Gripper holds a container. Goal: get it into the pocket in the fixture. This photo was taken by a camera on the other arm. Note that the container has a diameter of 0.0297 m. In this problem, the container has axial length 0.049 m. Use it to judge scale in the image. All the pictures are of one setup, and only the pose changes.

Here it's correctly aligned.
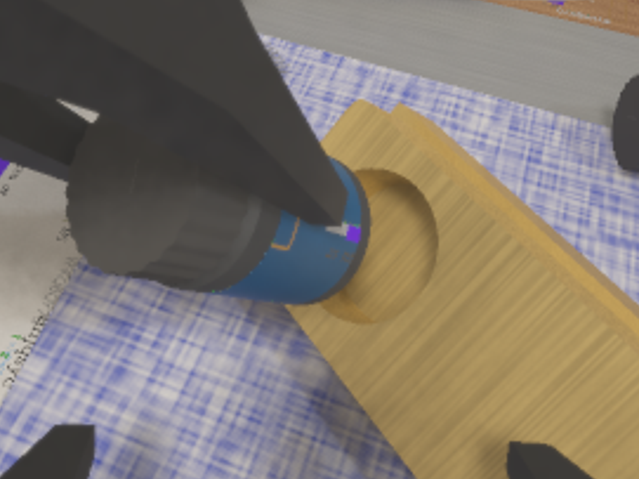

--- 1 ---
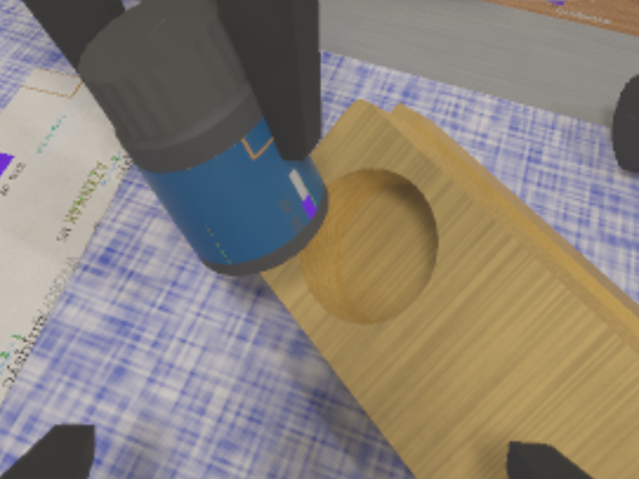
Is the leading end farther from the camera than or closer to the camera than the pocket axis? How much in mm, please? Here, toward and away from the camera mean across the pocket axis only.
Farther, 11.2 mm
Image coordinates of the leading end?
(264, 225)

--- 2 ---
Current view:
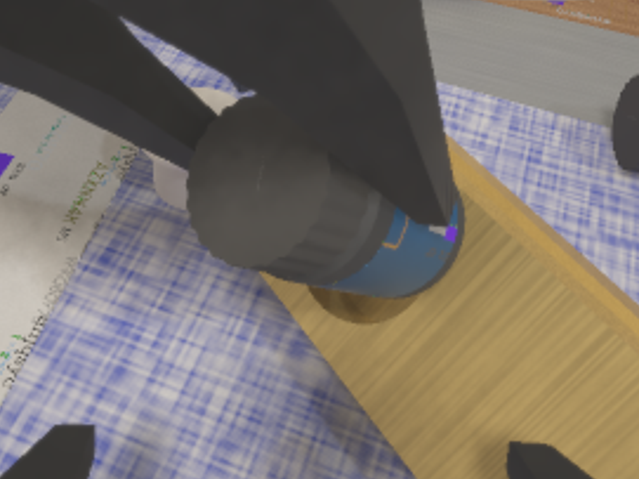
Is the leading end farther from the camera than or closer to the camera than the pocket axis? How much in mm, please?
Closer, 10.1 mm
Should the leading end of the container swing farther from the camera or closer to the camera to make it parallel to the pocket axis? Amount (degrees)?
0 degrees
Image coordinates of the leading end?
(398, 226)

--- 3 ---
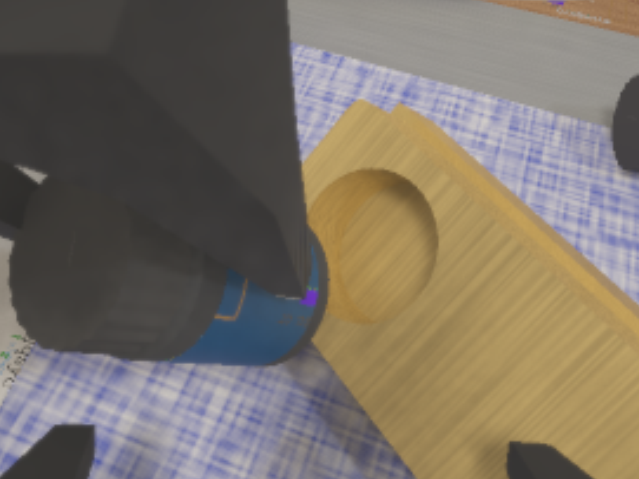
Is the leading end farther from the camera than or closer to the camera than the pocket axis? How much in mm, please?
Farther, 2.7 mm
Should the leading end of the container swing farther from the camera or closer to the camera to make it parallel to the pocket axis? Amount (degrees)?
Farther, 2 degrees
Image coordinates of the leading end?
(270, 287)

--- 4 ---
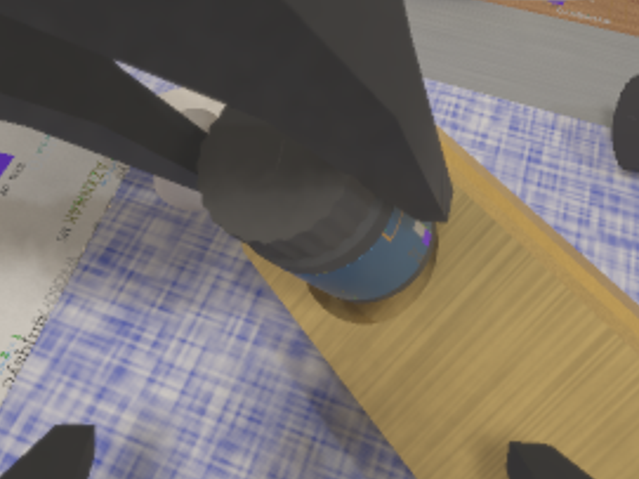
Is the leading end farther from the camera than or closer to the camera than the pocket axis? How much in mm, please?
Closer, 1.9 mm
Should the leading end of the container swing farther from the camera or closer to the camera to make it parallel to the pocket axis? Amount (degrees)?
Closer, 9 degrees
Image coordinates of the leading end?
(368, 235)

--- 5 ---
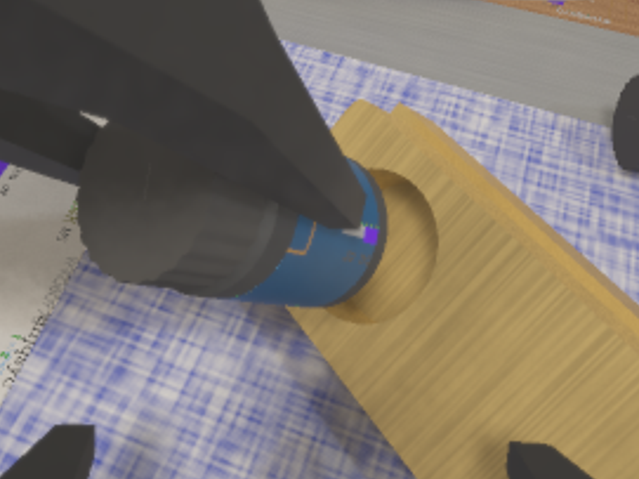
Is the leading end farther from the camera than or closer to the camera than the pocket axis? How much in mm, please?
Closer, 4.0 mm
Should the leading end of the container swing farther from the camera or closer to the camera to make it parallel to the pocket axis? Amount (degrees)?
0 degrees
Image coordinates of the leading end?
(323, 230)

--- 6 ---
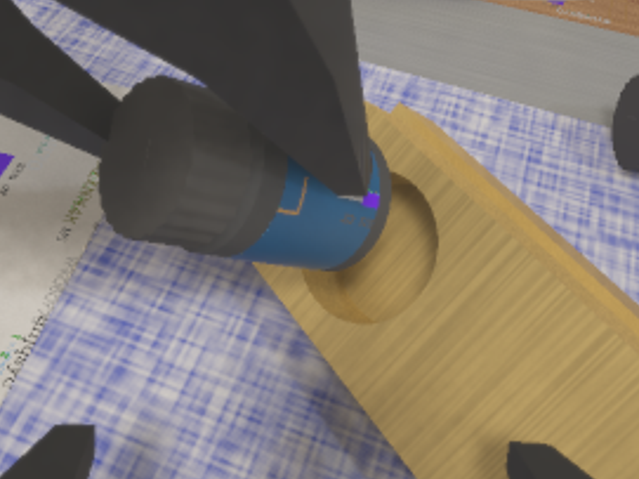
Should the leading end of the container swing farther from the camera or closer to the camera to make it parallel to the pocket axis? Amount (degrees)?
Farther, 10 degrees
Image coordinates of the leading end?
(340, 200)

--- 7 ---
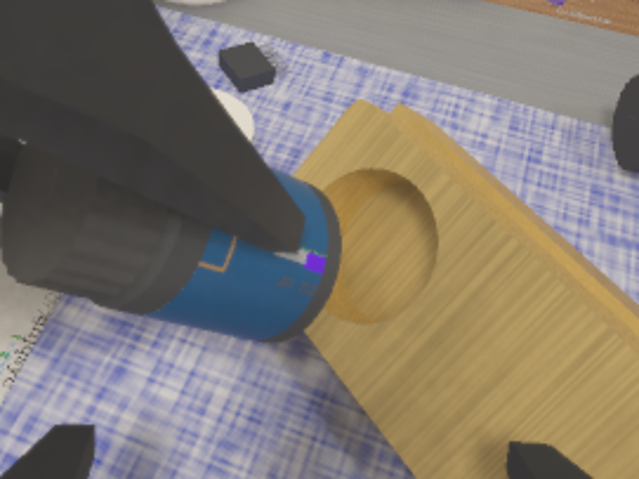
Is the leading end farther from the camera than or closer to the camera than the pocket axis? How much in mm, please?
Closer, 4.3 mm
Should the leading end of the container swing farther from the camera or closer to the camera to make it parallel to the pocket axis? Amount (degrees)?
Farther, 11 degrees
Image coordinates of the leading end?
(286, 262)
